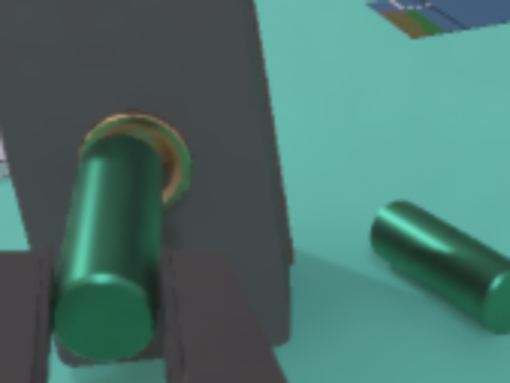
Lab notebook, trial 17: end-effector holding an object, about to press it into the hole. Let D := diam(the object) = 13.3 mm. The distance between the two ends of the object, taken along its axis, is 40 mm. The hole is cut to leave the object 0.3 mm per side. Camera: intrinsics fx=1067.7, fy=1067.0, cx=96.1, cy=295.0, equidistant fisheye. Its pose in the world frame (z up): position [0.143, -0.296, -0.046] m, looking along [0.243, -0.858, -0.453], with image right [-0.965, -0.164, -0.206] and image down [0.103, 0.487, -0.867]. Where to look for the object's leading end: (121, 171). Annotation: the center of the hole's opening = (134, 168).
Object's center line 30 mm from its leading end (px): (108, 278)
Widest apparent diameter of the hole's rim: 80 px
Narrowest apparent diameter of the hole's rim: 73 px
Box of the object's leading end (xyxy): [82, 136, 160, 205]
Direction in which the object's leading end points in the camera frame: [0.08, -0.56, 0.82]
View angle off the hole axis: 23°
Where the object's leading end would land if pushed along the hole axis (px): (134, 131)
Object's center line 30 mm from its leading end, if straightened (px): (92, 259)
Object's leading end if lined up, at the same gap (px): (121, 211)
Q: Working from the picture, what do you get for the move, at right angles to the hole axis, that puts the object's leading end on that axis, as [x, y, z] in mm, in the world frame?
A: [1.3, 0.0, -6.6]
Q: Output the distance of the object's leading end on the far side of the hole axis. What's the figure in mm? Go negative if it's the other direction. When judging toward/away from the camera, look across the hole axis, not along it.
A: -6.5
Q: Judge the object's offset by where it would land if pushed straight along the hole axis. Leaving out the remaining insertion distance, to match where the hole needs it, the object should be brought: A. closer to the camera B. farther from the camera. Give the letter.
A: B
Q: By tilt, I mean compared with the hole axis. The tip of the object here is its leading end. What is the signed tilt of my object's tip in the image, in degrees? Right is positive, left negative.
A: -5°
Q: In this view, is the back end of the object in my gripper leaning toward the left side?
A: No
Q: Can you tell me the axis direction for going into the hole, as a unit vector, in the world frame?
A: [0.02, -1.00, 0.00]
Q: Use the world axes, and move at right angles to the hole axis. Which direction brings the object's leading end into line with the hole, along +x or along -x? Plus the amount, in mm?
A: +x, 1.3 mm
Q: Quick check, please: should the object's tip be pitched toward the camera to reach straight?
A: No
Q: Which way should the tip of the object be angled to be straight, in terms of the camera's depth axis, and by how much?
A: Away from the camera, 4°
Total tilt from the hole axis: 6°
